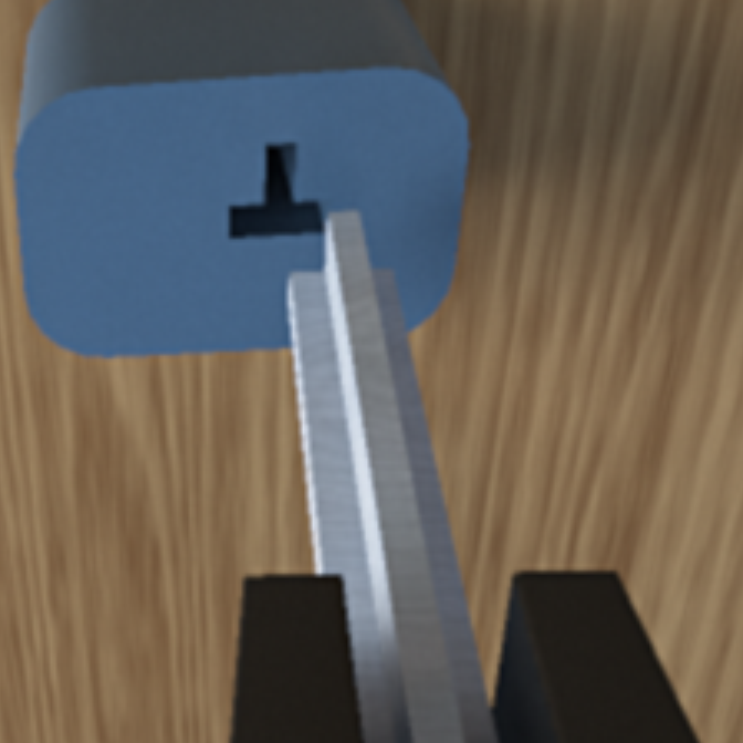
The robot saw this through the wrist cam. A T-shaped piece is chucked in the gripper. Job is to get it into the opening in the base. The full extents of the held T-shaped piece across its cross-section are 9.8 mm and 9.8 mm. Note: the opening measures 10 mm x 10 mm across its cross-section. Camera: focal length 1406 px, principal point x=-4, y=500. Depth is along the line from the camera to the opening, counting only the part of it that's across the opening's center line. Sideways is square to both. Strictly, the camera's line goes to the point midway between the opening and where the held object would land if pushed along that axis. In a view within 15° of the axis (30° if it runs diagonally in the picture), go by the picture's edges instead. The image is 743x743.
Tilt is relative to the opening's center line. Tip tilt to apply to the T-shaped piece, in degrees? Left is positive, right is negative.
+4°
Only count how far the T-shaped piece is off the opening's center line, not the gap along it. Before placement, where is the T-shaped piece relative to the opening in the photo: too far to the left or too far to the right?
It's too far to the right.
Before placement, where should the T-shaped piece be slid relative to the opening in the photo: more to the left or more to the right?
It should be slid more to the left.
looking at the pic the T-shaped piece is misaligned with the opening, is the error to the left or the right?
to the right
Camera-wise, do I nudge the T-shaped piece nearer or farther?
nearer
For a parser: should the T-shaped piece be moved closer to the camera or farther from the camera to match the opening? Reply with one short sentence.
It should be moved closer to the camera.
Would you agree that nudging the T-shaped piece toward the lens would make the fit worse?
No
